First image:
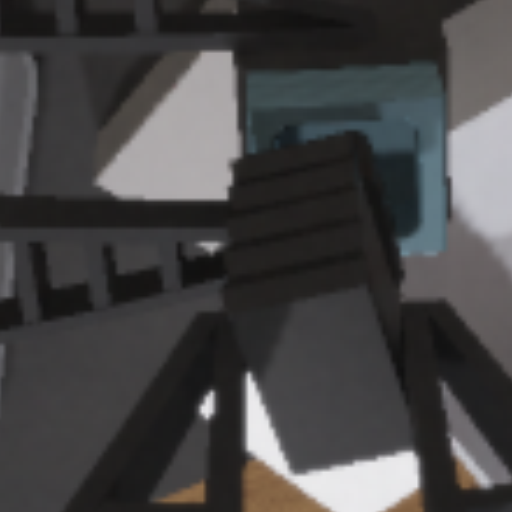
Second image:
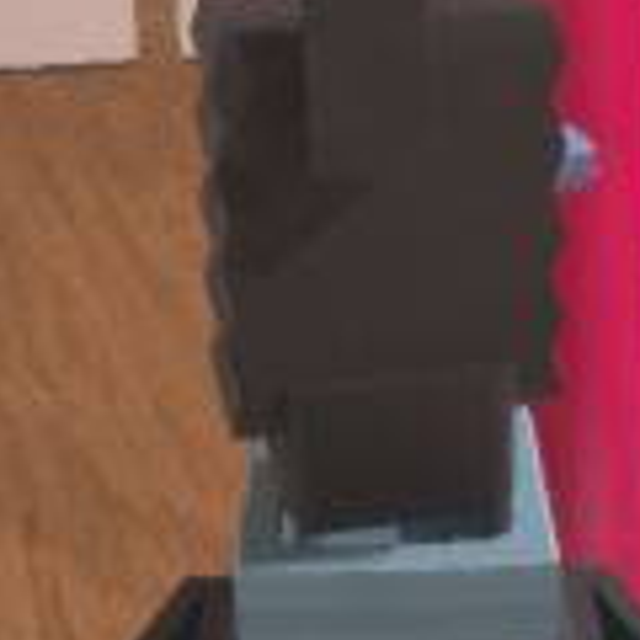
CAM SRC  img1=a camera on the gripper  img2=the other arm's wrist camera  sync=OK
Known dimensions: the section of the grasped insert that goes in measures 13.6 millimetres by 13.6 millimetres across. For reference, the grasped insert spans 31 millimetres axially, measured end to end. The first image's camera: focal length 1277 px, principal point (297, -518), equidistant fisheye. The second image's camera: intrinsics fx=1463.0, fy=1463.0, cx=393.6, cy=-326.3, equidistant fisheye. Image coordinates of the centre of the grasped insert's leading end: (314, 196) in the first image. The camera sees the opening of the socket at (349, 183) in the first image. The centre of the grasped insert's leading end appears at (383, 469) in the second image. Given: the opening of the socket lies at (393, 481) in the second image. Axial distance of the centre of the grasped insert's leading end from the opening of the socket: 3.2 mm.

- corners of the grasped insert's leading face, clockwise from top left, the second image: (265, 432), (457, 408), (515, 506), (298, 538)
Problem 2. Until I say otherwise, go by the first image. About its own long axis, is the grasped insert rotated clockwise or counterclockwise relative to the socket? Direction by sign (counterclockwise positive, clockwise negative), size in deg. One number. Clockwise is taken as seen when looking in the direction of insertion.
12
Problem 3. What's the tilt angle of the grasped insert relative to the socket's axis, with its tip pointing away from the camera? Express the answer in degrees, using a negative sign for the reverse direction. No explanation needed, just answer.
0
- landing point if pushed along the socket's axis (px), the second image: (385, 510)
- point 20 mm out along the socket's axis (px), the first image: (361, 292)
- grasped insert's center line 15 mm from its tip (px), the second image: (376, 257)
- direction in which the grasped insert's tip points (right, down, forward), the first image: [-0.02, 0.03, 1.00]
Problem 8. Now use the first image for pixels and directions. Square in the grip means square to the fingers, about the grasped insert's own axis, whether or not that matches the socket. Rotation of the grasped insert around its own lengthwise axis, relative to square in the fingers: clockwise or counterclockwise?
counterclockwise
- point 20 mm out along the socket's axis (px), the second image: (385, 207)
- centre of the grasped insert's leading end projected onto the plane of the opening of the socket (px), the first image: (314, 181)
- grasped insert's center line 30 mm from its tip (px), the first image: (327, 380)
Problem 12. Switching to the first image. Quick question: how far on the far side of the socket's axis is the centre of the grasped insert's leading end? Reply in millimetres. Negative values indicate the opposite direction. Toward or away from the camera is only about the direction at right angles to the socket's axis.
-0.7
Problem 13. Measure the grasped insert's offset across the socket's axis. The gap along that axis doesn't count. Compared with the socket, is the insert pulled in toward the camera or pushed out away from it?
Pulled in
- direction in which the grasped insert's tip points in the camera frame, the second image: [0.03, 1.00, 0.02]
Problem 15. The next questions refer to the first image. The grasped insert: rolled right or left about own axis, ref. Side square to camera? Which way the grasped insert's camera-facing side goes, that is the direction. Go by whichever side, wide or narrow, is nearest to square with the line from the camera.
left
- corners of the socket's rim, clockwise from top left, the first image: (273, 127), (419, 118), (421, 236), (281, 244)
